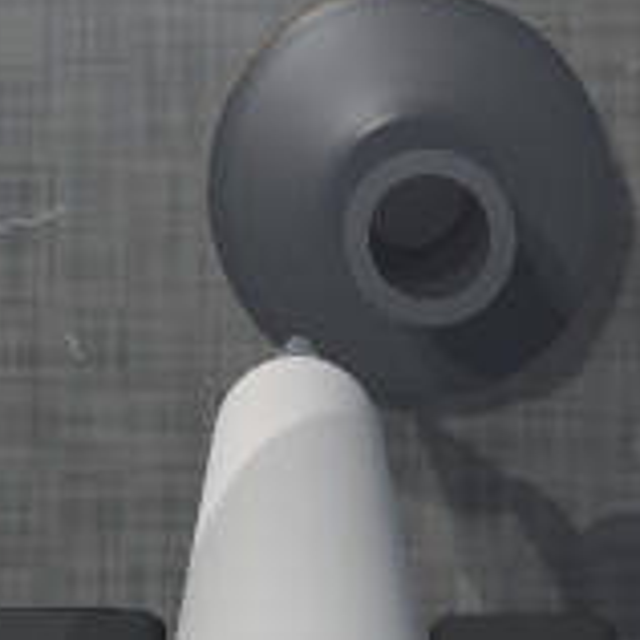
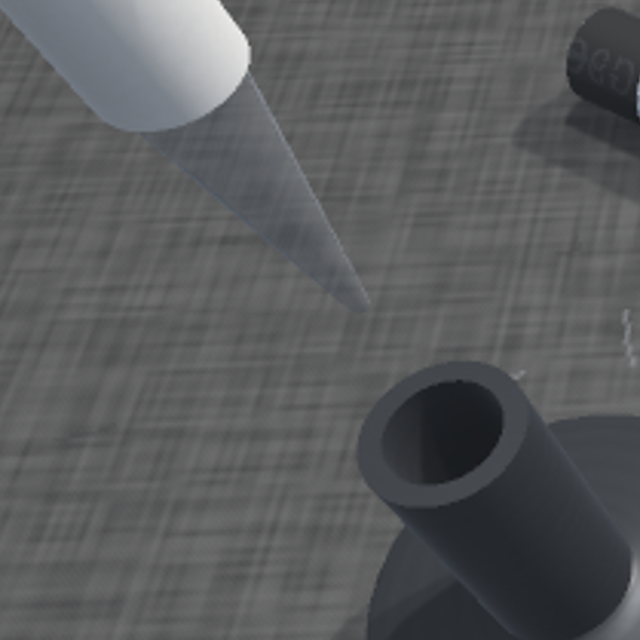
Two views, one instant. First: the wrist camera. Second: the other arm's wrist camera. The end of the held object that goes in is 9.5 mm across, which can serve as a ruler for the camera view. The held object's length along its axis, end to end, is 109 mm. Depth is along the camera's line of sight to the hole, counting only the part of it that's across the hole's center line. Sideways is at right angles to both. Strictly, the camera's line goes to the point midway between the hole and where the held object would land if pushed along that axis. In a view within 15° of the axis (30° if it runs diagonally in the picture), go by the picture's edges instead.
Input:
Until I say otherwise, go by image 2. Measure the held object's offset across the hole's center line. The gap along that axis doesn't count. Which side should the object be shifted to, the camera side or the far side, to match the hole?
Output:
The camera side, 14 mm.
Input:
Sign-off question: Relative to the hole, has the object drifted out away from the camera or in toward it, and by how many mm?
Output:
Out away from the camera, 14 mm
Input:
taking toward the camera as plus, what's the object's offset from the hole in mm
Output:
-14 mm
